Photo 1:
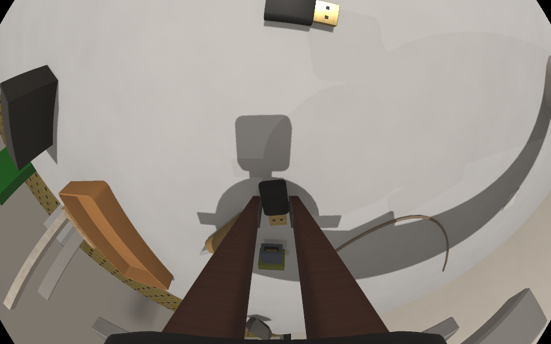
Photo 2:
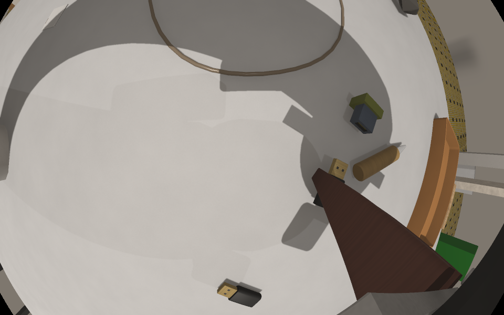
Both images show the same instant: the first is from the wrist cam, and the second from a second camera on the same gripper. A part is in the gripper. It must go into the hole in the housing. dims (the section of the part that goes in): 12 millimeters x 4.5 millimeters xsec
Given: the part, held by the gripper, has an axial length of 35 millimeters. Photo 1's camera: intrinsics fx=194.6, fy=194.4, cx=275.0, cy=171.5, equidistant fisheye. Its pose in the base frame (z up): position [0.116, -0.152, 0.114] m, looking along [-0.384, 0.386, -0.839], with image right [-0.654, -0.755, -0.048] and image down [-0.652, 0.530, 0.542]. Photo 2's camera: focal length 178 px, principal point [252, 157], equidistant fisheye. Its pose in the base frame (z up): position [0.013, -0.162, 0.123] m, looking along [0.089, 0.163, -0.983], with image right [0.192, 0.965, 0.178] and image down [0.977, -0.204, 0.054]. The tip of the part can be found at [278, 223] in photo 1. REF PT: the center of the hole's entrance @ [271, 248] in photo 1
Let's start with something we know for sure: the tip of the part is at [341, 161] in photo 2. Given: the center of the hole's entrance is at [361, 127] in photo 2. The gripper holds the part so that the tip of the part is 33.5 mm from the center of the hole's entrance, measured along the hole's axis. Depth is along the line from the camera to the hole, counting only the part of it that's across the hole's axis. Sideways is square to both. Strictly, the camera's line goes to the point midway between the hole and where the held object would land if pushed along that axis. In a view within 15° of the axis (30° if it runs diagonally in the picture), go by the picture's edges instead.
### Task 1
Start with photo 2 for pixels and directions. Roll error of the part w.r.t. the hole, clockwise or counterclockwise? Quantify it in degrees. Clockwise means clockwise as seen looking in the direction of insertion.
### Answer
3 degrees counterclockwise
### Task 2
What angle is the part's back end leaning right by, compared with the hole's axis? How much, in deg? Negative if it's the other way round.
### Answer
5
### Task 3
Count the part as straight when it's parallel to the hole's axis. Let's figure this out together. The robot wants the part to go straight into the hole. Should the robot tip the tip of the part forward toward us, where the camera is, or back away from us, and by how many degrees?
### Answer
Back away from us, 5 degrees.
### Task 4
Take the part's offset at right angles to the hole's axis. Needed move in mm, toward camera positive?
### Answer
-3.3 mm
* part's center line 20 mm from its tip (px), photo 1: [275, 202]
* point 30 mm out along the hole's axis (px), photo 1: [271, 226]
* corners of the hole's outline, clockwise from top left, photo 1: [264, 246], [279, 246], [278, 251], [263, 250]
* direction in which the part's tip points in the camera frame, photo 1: [0.12, 0.84, 0.52]
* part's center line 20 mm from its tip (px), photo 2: [331, 187]
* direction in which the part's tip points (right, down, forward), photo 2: [0.38, -0.92, 0.01]
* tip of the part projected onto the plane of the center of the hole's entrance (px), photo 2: [357, 123]
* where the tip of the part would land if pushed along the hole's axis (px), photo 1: [277, 249]
